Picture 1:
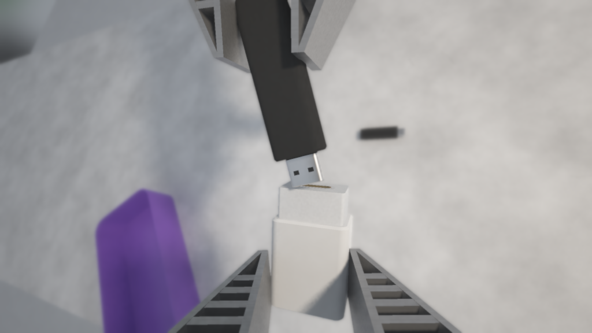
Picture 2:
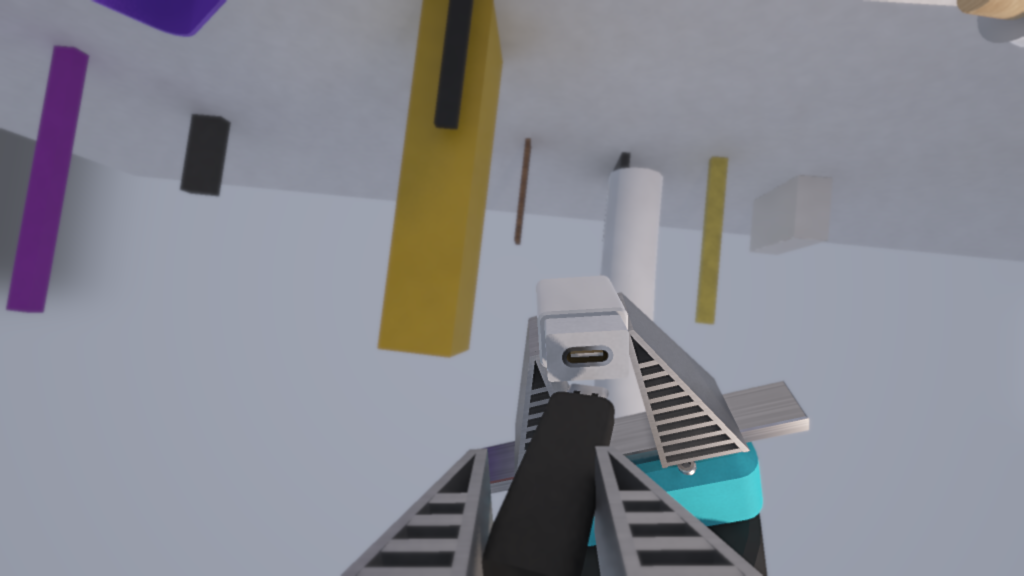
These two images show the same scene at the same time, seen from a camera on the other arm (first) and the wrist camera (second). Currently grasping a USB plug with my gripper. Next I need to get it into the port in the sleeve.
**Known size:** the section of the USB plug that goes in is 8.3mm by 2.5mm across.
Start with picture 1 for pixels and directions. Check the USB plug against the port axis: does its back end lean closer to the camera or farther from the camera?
farther
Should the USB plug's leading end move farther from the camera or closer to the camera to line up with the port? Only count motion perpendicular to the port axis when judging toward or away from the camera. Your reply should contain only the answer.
farther
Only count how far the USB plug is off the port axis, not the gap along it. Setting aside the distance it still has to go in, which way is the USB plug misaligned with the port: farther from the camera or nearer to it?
Nearer
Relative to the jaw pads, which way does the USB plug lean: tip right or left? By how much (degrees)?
right, 17.0 deg
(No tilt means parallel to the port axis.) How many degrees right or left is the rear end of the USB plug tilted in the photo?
16.8° left.
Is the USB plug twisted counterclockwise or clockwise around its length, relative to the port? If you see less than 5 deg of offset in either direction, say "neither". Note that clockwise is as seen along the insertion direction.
neither
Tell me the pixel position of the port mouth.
[315, 186]
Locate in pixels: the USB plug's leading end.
[308, 183]
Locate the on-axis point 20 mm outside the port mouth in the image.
[318, 109]
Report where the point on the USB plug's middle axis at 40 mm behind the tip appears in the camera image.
[265, 17]
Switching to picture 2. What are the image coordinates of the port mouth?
[587, 356]
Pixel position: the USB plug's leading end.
[588, 389]
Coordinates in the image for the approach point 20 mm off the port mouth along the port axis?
[601, 413]
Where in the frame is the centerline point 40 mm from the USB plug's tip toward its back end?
[534, 554]
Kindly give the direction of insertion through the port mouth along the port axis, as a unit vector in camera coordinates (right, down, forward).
[0.04, -0.33, 0.94]
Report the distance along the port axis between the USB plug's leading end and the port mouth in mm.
1.8 mm
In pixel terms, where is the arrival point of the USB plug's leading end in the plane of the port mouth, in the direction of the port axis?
[587, 385]
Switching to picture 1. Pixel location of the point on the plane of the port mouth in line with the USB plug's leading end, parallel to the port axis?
[308, 191]
